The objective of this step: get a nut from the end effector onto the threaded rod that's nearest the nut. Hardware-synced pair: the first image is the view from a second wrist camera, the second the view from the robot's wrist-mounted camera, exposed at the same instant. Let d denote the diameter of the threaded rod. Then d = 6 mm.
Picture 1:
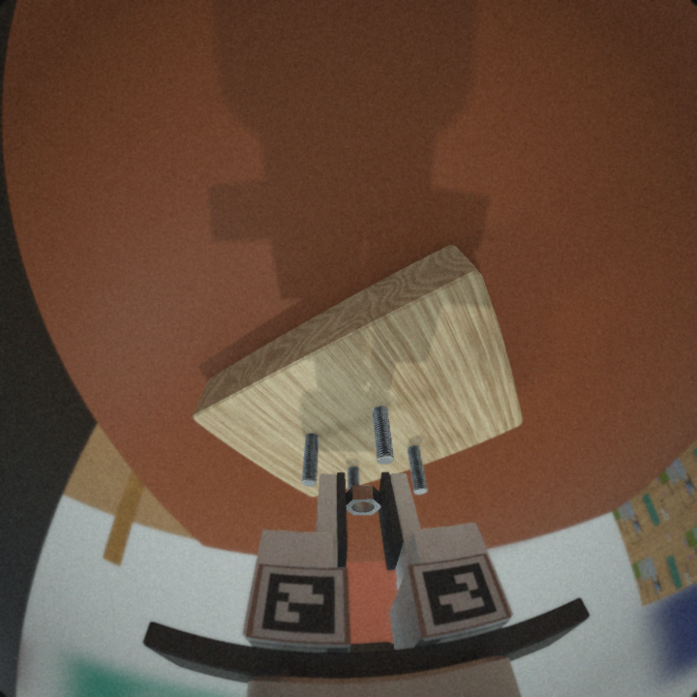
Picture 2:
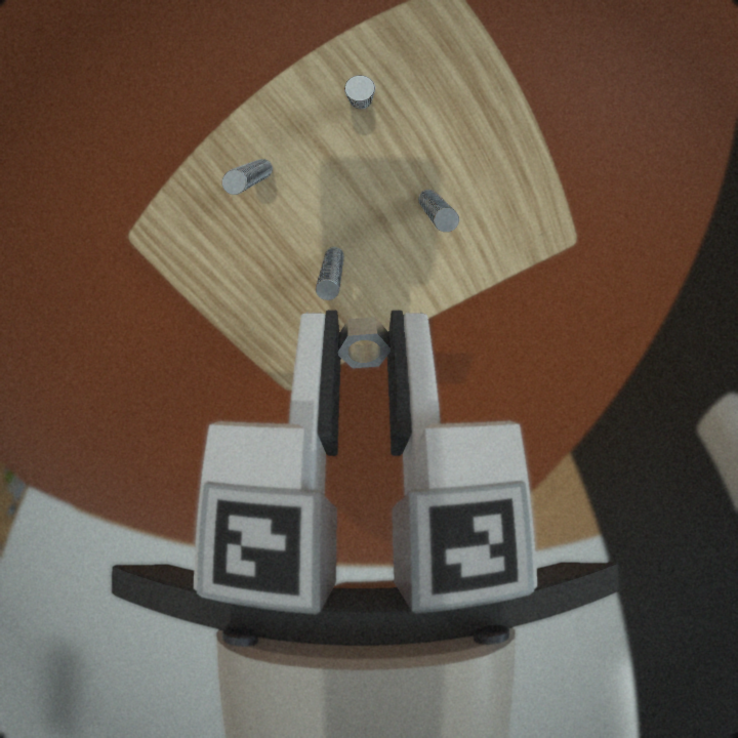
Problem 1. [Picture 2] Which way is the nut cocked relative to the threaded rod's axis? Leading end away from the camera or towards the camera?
Towards
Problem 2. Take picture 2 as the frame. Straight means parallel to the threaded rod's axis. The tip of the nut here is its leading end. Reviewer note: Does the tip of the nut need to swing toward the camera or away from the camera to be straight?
The tip needs to swing 8° away from the camera.
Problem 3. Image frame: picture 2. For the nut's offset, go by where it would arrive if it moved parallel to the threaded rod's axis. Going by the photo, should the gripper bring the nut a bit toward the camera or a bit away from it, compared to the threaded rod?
A bit toward the camera, 2.3 mm.
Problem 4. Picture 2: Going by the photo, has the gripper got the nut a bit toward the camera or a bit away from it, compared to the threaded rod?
A bit away from the camera, 2.3 mm.
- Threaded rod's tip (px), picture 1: (385, 460)
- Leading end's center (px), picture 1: (362, 493)
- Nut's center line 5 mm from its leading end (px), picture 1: (362, 507)
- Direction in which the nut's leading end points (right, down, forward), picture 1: [0.01, -0.51, 0.86]
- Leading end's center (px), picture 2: (363, 334)
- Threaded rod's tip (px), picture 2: (327, 290)
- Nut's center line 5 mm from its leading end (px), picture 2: (364, 351)
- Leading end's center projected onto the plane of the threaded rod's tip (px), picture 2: (363, 301)
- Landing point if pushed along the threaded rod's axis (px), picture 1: (360, 455)
